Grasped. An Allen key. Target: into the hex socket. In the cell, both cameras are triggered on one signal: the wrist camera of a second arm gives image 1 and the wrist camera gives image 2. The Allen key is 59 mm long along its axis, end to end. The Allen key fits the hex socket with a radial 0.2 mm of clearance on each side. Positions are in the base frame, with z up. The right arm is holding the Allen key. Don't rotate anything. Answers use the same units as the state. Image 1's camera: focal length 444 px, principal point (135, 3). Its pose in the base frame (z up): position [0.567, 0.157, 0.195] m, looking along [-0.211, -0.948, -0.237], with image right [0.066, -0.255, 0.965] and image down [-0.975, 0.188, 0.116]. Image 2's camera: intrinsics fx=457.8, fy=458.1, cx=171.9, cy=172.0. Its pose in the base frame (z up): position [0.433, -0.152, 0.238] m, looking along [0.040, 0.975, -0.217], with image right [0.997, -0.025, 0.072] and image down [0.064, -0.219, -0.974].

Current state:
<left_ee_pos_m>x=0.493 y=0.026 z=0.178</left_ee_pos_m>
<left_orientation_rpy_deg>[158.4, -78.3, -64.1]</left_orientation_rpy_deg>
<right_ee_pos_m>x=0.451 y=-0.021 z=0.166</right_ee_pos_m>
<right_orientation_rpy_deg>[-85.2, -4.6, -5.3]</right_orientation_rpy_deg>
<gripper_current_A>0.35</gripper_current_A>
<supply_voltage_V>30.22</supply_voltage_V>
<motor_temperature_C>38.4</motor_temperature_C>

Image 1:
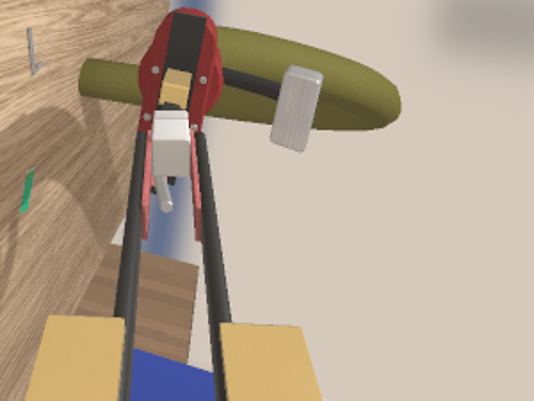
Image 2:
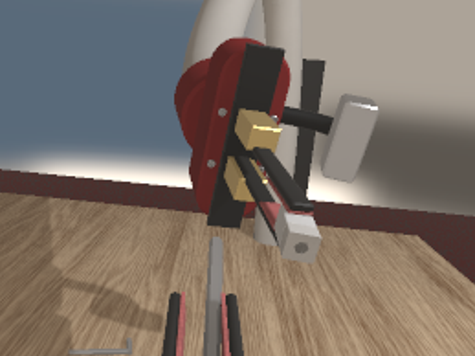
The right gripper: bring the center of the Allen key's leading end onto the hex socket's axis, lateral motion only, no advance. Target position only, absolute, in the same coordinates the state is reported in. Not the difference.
x=0.484 y=-0.024 z=0.164
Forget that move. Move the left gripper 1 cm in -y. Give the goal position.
x=0.493 y=0.016 z=0.178
